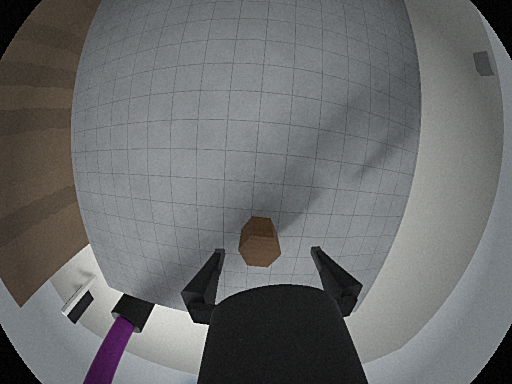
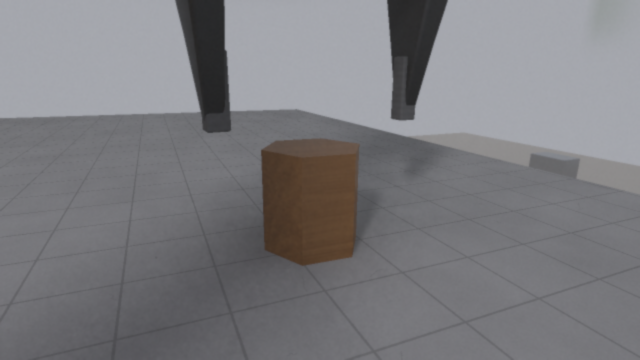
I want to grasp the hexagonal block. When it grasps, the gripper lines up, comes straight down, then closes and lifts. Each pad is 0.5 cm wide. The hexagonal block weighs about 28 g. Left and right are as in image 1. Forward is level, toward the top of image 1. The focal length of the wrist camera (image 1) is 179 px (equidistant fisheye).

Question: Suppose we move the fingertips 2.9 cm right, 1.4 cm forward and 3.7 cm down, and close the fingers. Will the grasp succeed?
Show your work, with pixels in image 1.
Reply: Open fingertips: (257, 220) and (328, 218)
Their height above the table: 1.2 cm
Way in: a finger hits the hexagonal block at (256, 237).
Answer: No.

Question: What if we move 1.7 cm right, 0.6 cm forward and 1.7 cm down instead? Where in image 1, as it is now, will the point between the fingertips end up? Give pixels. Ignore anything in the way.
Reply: (285, 236)

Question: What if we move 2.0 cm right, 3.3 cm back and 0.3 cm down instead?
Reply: (286, 274)

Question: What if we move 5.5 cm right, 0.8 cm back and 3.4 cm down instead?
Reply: (314, 237)

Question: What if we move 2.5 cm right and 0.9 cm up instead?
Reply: (297, 257)

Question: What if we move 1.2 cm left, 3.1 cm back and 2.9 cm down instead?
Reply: (254, 259)

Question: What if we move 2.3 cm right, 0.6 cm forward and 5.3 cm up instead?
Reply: (307, 289)

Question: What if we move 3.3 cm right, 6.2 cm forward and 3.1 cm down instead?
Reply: (302, 176)
